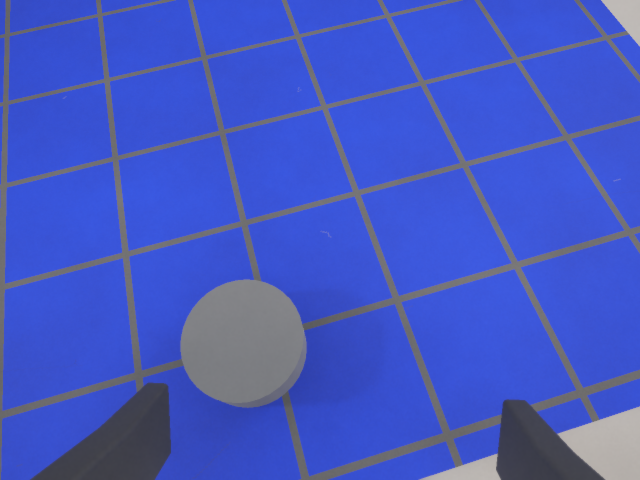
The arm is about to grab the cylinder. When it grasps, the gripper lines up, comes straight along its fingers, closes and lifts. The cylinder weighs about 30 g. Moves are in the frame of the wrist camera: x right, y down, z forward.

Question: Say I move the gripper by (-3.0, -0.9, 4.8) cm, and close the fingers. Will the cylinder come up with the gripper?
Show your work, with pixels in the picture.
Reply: Open fingertips: (134, 342) and (363, 352)
Their height above the table: 1.8 cm
Way in: clear.
The fingers overlap it by 1.0 cm from their tips.
Width at the pads: 4.4 cm
Once gripped, the pads press on it head-on.
Weight: about 30 g
Center of mass: (247, 343)
The pads can hold that.
Answer: Yes.
